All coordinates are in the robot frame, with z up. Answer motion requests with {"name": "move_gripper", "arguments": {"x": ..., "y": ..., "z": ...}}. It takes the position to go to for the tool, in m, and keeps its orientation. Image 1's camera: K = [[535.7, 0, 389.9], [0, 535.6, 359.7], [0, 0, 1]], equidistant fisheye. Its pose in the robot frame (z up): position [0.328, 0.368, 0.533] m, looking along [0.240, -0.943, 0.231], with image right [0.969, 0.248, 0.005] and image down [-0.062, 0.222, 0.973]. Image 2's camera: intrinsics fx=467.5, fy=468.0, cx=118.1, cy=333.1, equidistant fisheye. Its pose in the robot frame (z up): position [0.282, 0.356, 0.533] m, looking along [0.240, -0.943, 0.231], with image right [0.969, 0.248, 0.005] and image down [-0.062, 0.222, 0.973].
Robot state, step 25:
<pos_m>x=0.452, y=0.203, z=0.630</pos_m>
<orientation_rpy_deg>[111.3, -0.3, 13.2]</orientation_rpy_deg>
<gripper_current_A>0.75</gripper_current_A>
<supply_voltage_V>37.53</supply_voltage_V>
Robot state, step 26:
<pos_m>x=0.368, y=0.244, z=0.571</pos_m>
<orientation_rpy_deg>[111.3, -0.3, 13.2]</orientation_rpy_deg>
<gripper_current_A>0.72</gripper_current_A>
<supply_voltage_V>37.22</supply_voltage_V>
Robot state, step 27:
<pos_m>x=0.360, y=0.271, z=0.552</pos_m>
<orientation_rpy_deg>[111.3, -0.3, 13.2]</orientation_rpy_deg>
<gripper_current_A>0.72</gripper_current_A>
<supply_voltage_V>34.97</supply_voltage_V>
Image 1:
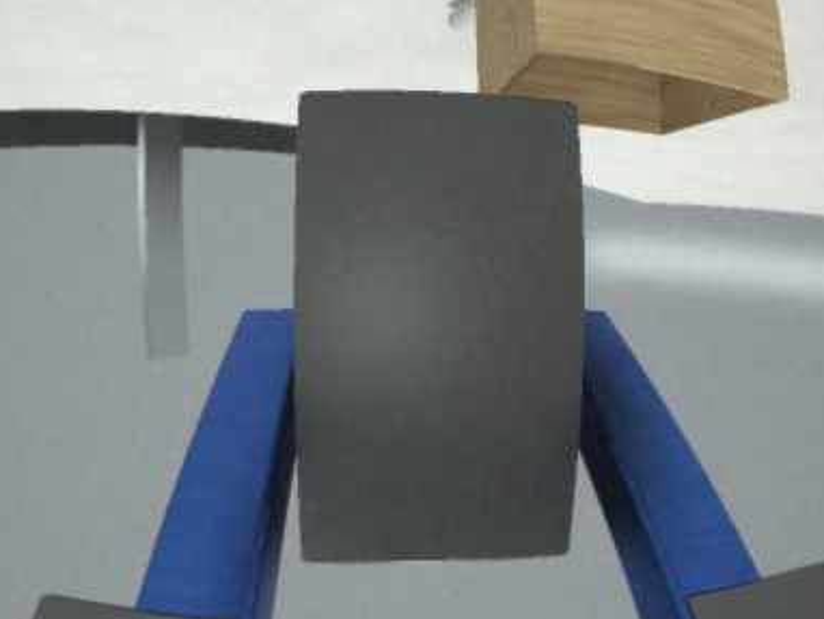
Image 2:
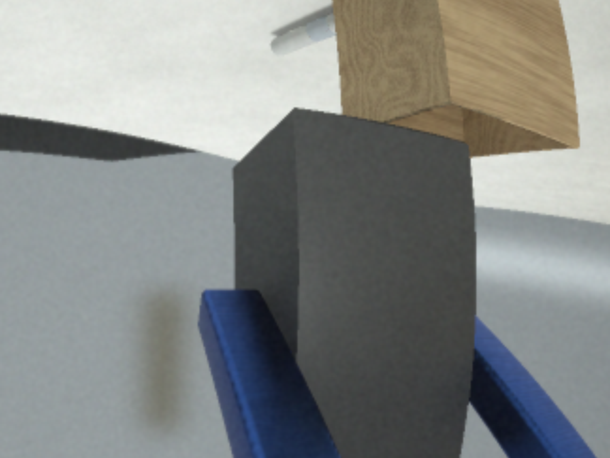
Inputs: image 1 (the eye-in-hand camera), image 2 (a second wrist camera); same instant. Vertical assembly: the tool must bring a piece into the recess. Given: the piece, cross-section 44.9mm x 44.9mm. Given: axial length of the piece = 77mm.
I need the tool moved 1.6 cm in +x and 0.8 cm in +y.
{"name": "move_gripper", "arguments": {"x": 0.376, "y": 0.279, "z": 0.552}}
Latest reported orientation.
[111.3, -0.3, 13.2]
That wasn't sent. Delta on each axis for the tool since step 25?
x=-0.092, y=0.068, z=-0.078
